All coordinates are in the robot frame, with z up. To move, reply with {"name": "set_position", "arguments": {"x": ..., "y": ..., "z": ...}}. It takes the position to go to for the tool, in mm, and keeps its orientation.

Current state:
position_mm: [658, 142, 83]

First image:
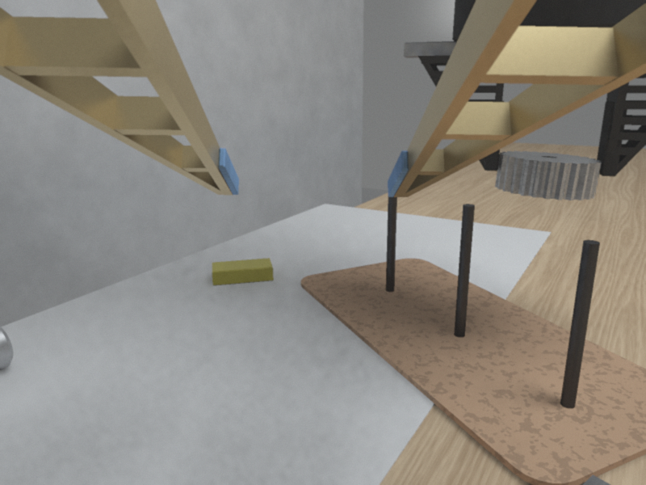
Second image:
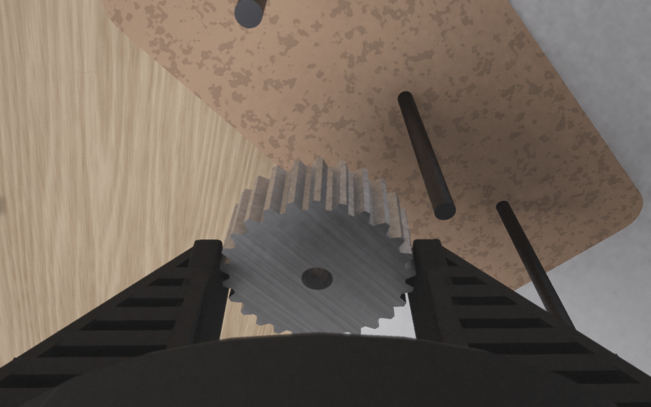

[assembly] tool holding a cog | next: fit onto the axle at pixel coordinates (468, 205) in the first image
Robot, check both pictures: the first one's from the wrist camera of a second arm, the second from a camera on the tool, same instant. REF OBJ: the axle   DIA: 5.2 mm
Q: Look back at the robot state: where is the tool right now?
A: [658, 142, 83]

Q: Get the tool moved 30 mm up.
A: {"name": "set_position", "arguments": {"x": 658, "y": 142, "z": 113}}
